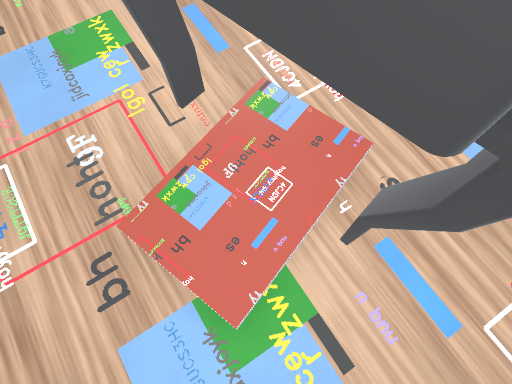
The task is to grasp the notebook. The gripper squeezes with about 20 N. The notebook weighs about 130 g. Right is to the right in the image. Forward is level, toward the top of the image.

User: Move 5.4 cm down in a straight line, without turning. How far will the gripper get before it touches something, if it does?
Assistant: About 4.7 cm
